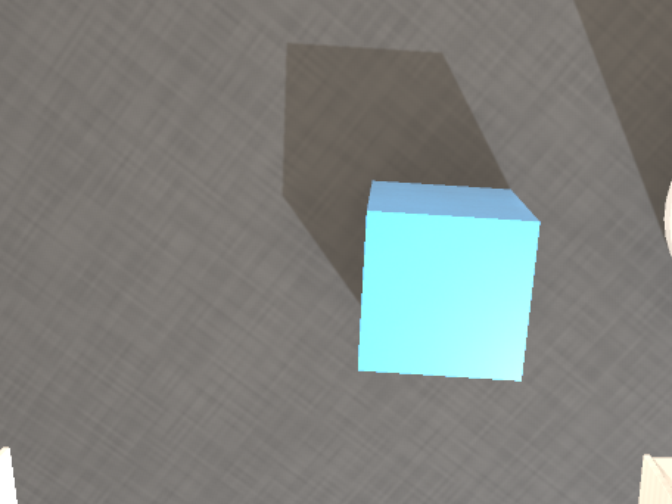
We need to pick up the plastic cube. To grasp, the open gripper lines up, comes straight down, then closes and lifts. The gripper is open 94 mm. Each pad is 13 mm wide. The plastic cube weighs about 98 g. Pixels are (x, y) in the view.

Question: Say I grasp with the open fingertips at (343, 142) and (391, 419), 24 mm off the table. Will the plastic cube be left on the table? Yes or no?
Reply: No
